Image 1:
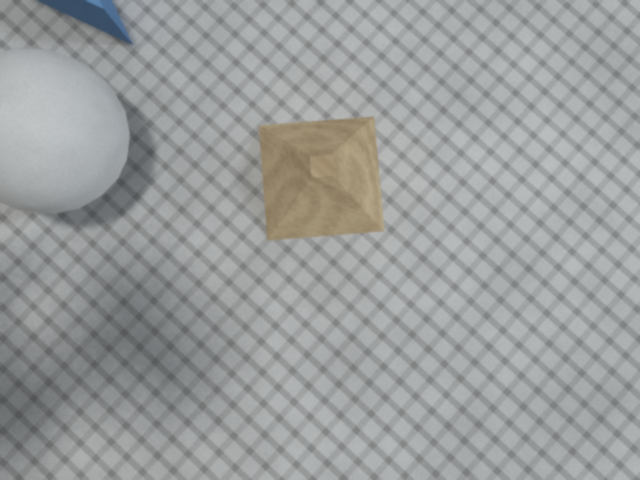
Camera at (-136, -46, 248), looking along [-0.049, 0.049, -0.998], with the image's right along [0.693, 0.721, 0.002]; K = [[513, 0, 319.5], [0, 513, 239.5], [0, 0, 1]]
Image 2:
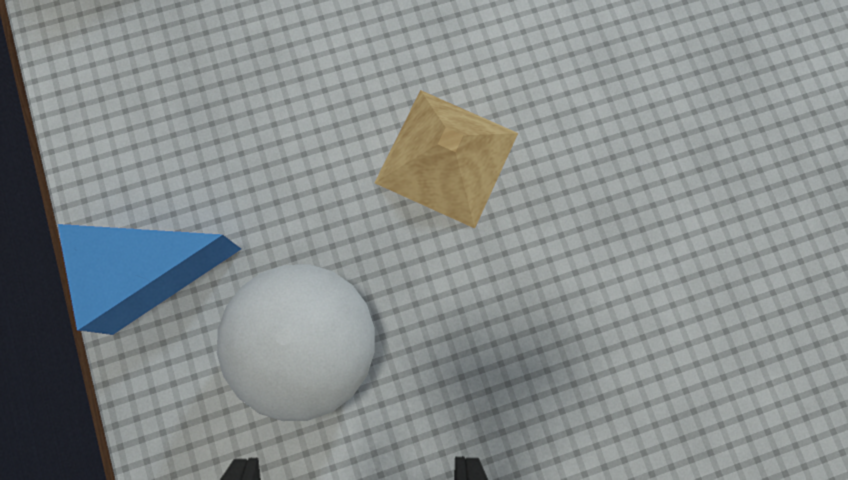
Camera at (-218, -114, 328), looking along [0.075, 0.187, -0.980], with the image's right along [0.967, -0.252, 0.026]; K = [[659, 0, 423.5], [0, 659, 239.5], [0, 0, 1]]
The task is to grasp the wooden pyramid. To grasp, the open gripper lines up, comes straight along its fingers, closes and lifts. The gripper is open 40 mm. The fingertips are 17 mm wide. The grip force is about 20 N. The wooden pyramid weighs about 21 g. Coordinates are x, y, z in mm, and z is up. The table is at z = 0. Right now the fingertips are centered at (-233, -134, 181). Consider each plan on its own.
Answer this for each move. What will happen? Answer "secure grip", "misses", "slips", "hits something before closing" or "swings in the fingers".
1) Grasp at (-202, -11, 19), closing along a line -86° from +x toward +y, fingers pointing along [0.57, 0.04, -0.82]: misses
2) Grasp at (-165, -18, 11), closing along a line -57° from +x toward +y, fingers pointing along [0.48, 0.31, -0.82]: hits something before closing
